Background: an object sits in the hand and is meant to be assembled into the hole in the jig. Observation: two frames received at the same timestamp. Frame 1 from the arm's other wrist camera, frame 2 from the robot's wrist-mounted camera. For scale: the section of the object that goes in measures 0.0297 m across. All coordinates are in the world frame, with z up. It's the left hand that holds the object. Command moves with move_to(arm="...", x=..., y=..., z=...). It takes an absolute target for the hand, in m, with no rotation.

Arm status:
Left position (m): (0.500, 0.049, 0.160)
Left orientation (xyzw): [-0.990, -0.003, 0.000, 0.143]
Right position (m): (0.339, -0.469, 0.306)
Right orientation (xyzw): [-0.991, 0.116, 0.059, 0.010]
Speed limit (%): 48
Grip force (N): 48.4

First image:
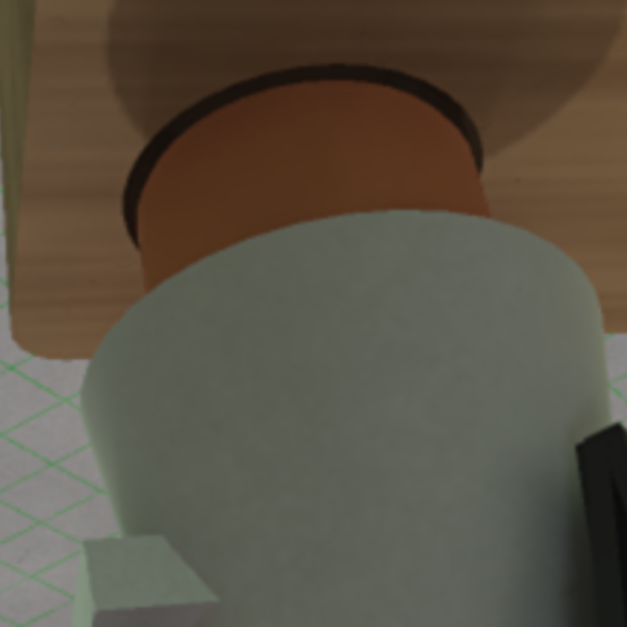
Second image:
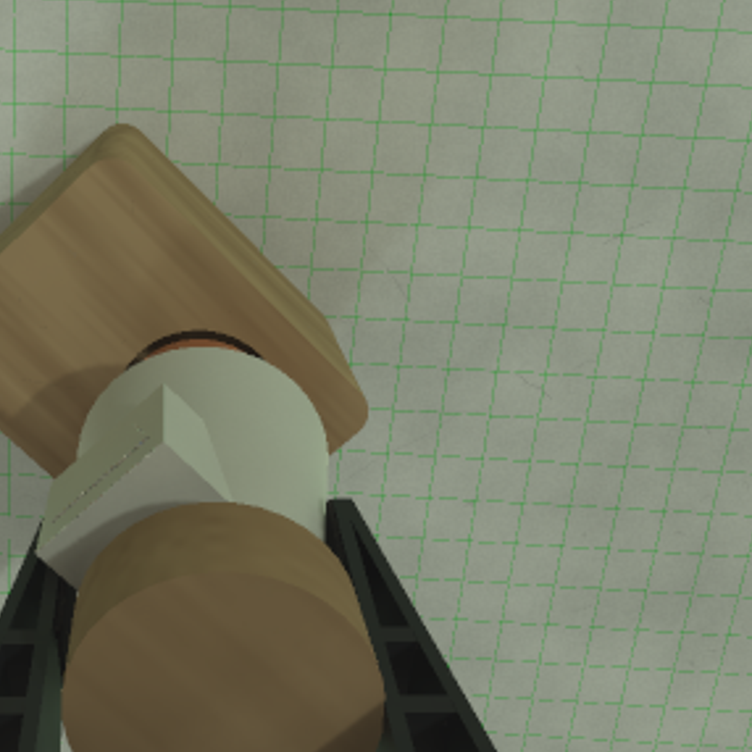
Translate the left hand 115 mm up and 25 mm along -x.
move_to(arm="left", x=0.475, y=0.049, z=0.275)
